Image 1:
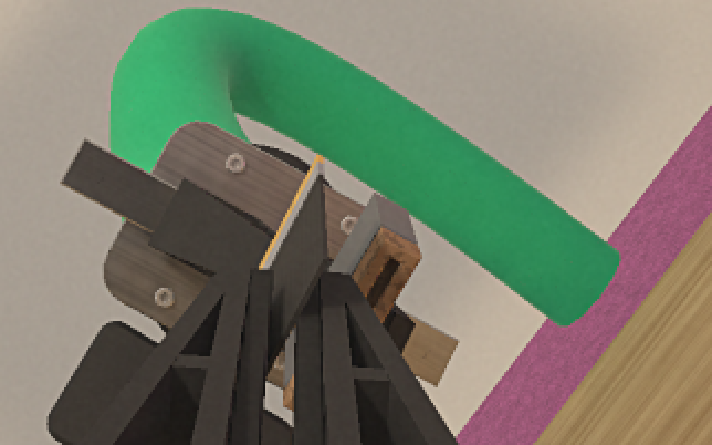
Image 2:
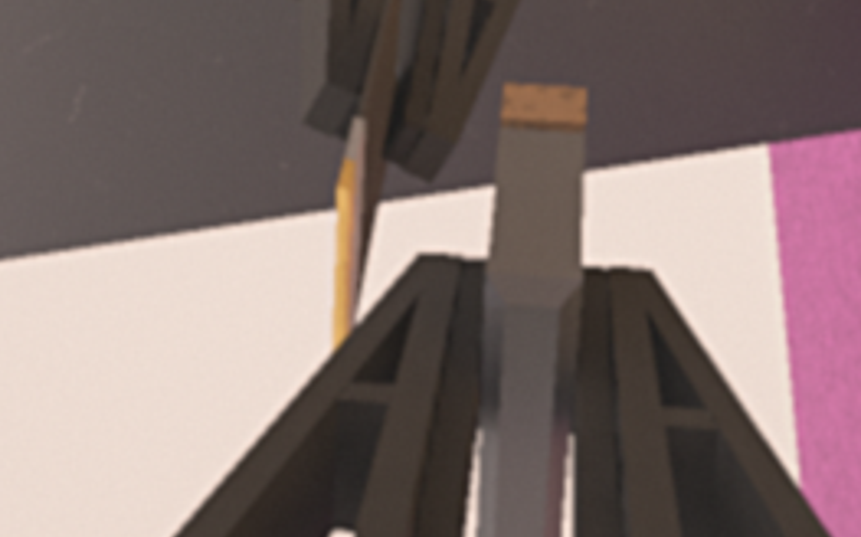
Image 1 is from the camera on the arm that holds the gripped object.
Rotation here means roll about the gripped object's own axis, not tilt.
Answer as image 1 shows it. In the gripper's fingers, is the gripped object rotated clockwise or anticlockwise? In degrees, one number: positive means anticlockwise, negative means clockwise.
-24
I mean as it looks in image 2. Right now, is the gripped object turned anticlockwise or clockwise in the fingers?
anticlockwise
